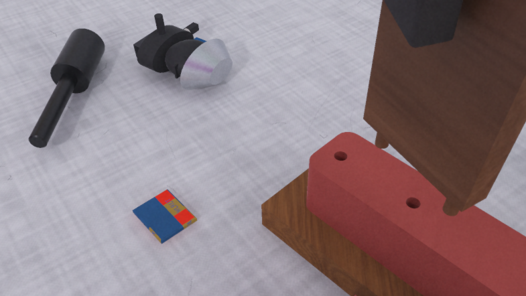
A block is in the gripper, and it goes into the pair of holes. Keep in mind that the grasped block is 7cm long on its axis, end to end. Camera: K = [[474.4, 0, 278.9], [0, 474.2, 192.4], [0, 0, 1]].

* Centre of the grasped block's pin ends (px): (413,176)
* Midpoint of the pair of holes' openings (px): (375,178)
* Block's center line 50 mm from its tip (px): (463,14)
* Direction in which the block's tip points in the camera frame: [0.01, 0.63, 0.77]
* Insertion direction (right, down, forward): [0.00, 0.65, 0.76]
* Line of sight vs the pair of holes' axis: 43°
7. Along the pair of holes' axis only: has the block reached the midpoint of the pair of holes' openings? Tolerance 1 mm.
No
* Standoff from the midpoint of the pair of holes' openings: 14.7 mm
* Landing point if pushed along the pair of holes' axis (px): (403,208)
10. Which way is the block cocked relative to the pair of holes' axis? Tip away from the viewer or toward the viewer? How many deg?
Away, 1°
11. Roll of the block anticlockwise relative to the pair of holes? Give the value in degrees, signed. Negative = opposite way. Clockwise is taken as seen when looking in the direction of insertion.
-15
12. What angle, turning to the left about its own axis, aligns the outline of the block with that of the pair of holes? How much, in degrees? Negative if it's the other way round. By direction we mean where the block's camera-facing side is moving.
-15
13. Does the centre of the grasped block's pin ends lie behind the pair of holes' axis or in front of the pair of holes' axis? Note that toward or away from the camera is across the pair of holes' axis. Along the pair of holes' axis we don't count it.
In front
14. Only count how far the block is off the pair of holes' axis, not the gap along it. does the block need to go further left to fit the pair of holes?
yes
